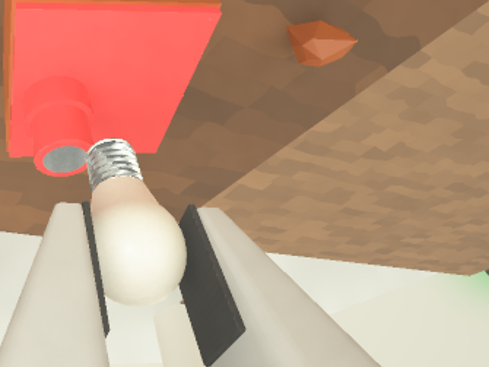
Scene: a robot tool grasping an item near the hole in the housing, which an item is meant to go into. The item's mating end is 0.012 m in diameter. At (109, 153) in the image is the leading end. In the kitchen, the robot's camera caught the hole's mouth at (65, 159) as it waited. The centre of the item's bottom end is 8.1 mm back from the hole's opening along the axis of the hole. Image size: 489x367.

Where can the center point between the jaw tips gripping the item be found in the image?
(130, 224)

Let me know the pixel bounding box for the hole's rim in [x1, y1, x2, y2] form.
[42, 146, 87, 172]

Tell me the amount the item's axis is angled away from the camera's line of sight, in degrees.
47.9 deg

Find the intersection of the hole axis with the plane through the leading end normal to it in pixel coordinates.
(69, 185)

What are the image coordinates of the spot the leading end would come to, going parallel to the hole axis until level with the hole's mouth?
(102, 128)

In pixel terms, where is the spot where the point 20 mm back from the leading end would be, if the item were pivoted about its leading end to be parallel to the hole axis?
(130, 232)

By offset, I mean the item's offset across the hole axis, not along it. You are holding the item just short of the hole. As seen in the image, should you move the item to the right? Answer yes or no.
No

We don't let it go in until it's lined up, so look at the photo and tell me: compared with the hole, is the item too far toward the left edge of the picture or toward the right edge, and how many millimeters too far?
Toward the right edge, 11.5 mm

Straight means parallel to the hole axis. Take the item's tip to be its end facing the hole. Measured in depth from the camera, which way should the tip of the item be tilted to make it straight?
Toward the camera

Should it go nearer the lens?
No
